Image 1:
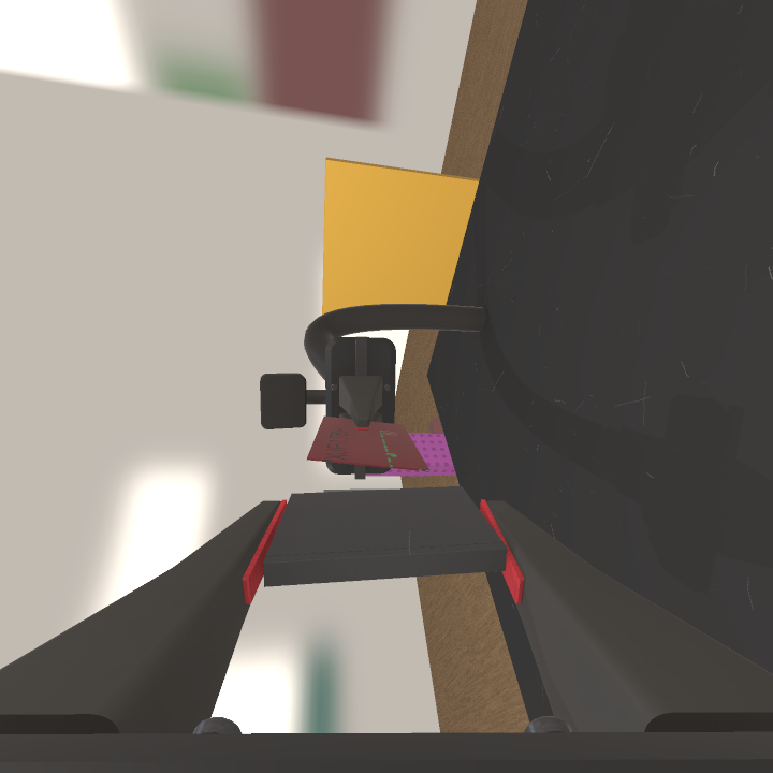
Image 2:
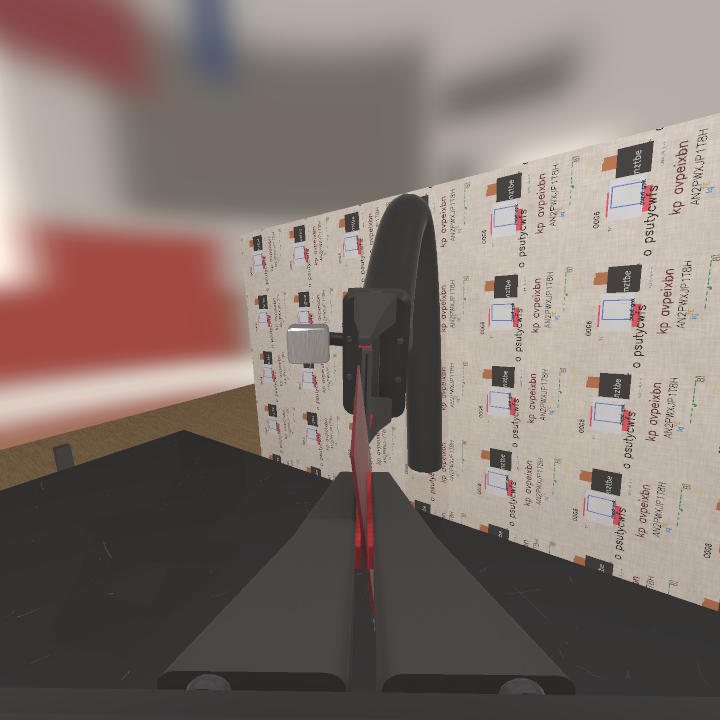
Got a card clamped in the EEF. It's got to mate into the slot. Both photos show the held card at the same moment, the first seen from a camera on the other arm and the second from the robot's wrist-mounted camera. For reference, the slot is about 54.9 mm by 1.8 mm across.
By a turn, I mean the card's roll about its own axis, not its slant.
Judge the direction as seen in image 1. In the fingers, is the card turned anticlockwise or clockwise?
Clockwise
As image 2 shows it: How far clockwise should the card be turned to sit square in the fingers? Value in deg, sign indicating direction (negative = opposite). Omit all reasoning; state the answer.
+7
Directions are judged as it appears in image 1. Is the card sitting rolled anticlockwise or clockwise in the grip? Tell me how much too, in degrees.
7 degrees clockwise
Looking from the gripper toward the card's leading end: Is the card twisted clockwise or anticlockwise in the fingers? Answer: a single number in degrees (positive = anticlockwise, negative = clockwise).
+7
